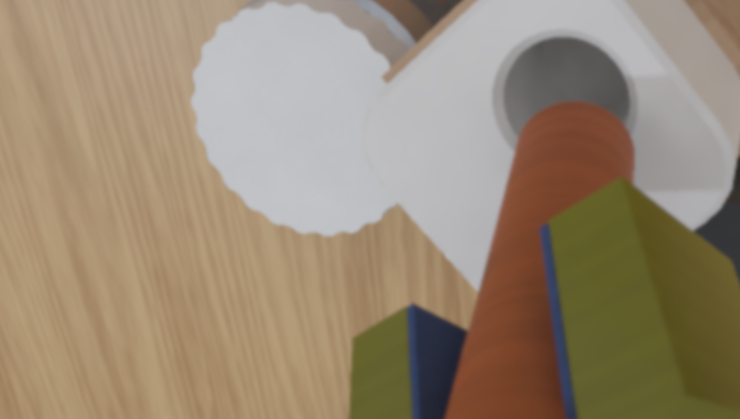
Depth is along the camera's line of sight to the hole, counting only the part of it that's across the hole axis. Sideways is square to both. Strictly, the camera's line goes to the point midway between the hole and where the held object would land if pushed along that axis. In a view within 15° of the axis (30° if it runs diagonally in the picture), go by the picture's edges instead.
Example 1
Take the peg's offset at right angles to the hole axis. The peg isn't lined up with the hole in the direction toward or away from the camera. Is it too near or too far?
Too far
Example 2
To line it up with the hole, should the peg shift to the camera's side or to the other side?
the camera's side
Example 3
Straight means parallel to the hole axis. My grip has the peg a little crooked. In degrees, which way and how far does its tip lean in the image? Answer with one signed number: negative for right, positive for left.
10°
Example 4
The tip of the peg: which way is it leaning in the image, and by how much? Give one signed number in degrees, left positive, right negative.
10°
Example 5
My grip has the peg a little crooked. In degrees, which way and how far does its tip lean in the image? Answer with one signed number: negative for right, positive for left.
10°
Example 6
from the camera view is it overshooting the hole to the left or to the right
to the right
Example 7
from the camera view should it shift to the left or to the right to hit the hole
to the left
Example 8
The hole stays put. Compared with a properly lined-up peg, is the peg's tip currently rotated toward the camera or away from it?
The tip is rotated 3° toward the camera.
